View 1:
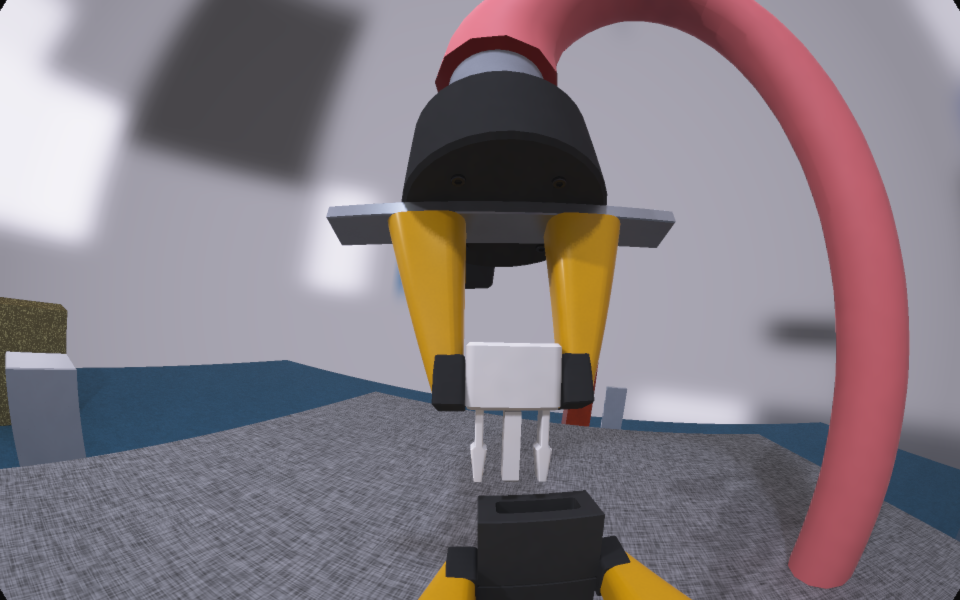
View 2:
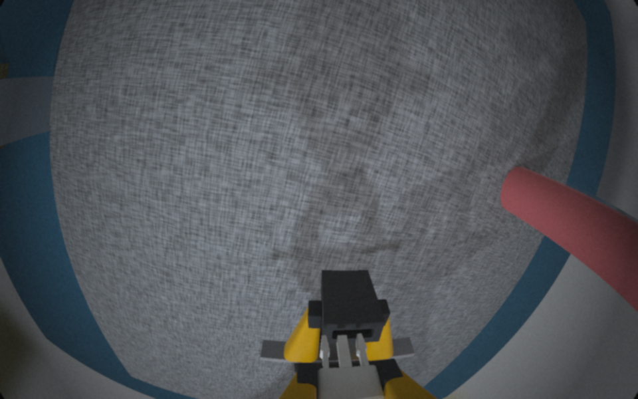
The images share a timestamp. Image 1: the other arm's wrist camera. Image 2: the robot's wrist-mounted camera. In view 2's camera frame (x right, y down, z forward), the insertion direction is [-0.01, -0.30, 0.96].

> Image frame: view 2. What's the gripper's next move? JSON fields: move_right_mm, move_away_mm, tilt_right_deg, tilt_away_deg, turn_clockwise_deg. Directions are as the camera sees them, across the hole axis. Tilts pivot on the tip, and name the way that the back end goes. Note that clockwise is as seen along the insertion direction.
{"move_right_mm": 7.0, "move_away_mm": 6.8, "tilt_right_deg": -2, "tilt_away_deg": 1, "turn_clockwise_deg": 0}
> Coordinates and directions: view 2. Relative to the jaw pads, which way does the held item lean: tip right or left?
Left
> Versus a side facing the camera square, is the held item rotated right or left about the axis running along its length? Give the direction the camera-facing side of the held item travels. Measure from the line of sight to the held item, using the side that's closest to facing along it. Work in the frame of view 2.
Right
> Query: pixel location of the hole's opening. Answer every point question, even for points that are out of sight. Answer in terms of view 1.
(537, 505)
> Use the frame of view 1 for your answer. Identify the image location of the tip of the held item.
(509, 477)
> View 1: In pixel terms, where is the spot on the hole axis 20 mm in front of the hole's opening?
(539, 444)
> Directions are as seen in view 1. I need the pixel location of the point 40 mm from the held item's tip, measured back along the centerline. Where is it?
(513, 349)
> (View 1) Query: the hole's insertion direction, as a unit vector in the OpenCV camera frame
[0.00, 0.99, -0.15]
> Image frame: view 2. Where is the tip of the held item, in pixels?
(341, 339)
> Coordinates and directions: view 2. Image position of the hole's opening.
(353, 334)
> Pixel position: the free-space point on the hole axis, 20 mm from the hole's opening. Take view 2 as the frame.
(357, 361)
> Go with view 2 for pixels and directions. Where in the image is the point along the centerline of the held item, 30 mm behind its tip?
(348, 384)
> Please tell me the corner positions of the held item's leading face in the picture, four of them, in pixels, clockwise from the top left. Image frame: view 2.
(321, 335), (361, 333), (359, 342), (321, 343)
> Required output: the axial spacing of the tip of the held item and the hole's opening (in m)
0.008 m
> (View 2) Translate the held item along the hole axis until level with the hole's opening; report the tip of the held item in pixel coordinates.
(340, 329)
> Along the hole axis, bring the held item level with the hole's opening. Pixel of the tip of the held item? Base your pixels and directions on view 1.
(508, 500)
